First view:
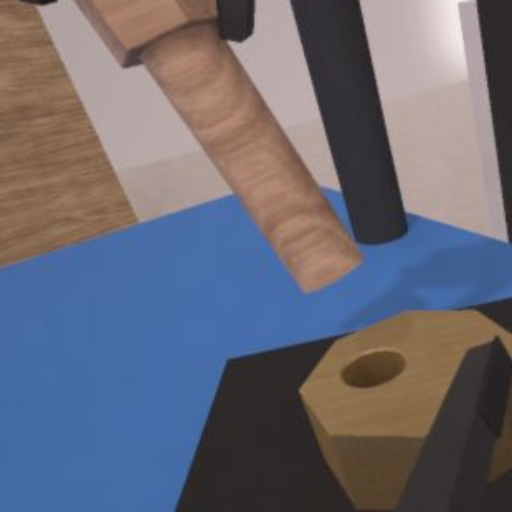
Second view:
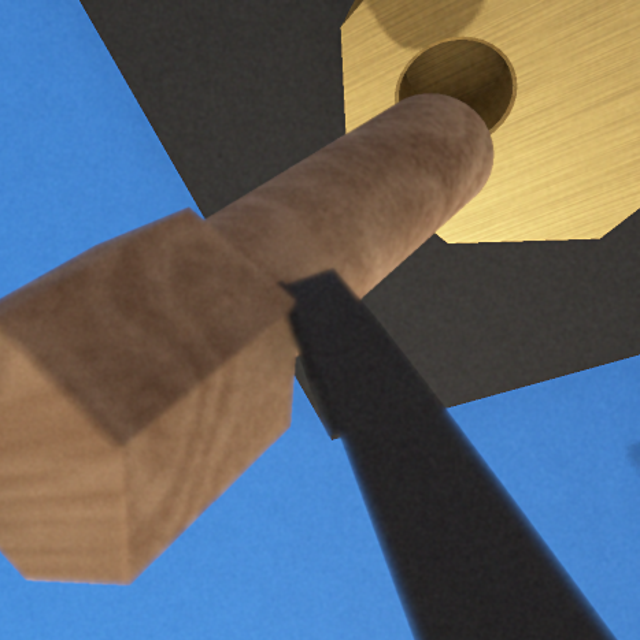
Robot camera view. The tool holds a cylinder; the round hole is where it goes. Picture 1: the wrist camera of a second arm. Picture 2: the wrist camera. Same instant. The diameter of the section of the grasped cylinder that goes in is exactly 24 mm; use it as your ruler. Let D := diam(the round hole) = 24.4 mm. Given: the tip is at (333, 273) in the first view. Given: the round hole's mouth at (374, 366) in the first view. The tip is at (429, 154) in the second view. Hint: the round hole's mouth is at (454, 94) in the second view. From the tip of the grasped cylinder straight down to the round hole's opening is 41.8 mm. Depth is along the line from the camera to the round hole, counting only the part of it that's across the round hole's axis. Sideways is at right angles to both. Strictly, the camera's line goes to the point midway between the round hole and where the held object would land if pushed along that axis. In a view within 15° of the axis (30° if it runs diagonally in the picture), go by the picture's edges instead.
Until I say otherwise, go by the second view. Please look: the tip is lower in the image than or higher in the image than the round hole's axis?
lower

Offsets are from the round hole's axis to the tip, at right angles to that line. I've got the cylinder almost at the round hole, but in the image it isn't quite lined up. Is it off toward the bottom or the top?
bottom

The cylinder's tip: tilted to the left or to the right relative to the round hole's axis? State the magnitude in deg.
20 degrees right
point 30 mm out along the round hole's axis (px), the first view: (354, 301)
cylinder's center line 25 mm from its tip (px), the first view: (292, 212)
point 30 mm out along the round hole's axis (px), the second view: (454, 132)
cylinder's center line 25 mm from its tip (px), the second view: (374, 194)
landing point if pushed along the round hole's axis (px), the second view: (433, 98)
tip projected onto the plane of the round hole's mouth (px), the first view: (362, 367)
